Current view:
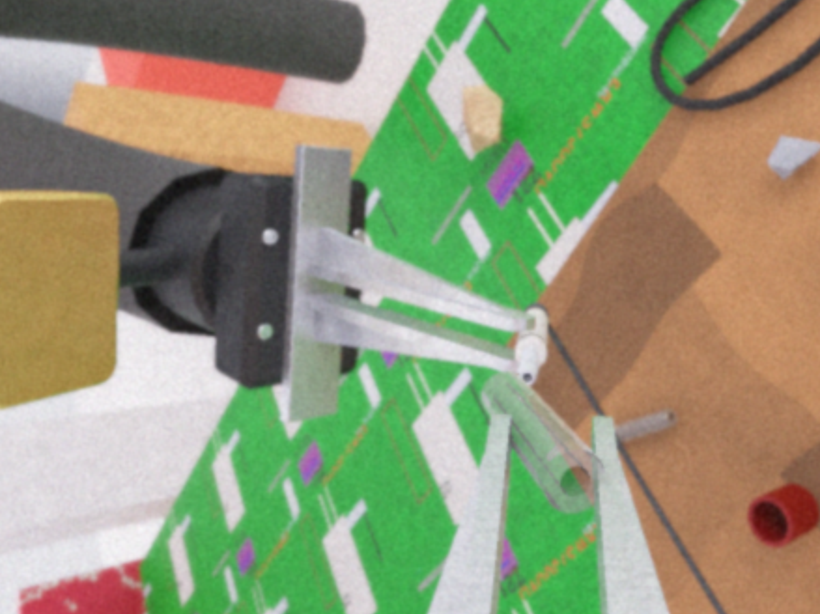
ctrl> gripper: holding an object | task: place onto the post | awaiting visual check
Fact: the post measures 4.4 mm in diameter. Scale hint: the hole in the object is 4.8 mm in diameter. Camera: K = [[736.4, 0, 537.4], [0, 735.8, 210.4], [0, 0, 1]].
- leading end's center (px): (504, 394)
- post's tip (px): (527, 377)
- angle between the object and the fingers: 24°
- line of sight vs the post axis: 15°
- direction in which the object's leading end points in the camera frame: [-0.28, -0.05, 0.96]
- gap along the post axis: 8 mm
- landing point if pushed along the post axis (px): (506, 383)
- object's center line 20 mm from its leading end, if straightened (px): (496, 425)

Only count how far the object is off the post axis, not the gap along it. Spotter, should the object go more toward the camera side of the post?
Yes

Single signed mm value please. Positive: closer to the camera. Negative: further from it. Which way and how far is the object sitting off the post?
-2

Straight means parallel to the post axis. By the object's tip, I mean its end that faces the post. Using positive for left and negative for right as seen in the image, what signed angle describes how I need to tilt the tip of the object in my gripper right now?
-17°

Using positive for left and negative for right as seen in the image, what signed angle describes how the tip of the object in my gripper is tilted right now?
17°
